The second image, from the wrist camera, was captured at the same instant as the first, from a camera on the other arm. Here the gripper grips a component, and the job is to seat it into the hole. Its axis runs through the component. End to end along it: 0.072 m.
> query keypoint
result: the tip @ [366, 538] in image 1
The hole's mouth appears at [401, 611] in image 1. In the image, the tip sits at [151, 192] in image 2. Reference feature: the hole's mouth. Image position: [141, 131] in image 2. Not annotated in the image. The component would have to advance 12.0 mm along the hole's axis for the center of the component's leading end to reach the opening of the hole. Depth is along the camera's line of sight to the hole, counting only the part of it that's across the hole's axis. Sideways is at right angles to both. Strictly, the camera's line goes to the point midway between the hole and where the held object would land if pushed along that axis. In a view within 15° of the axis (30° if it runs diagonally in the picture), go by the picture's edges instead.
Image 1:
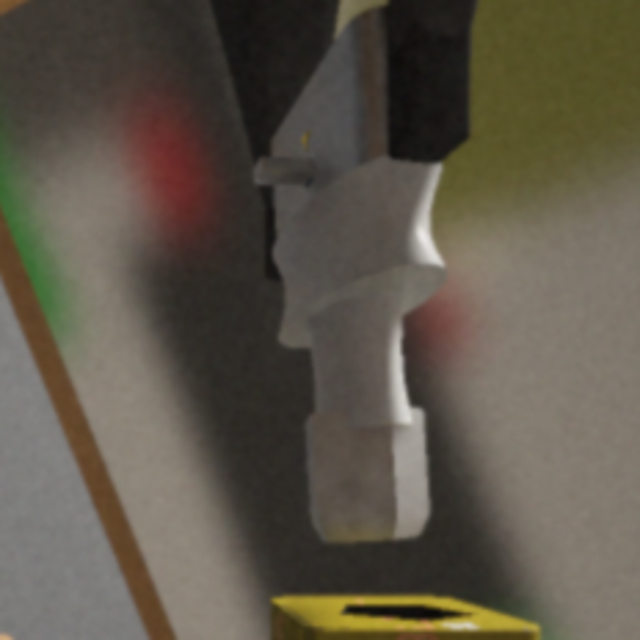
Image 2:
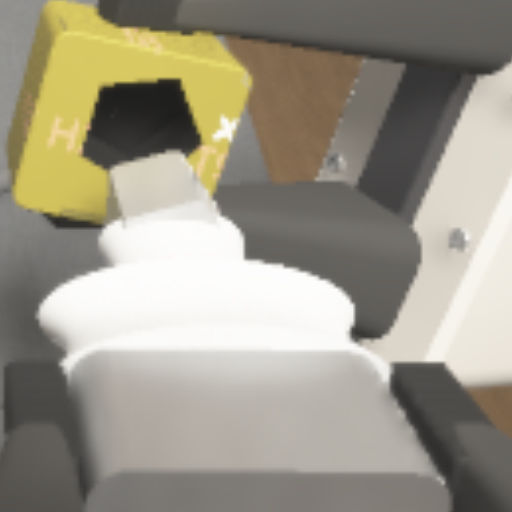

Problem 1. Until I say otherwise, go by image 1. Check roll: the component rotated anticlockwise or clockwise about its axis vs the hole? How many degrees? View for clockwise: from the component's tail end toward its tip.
12° anticlockwise
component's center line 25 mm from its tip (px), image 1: [356, 384]
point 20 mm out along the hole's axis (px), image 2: [163, 176]
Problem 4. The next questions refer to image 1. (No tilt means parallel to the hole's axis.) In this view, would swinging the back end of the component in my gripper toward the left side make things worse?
Yes
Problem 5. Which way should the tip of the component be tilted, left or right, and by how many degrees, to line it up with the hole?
Left, 4 degrees
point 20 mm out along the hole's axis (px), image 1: [402, 489]
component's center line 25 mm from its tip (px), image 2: [180, 272]
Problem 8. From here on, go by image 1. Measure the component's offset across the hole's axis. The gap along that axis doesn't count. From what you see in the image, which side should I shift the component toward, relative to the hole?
The right
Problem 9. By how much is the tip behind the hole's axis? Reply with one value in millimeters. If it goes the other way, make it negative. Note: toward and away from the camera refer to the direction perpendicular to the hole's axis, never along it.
-3
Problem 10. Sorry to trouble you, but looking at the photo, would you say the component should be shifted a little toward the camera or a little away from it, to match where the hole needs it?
away
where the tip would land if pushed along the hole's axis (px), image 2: [139, 164]
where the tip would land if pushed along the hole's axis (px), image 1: [366, 612]
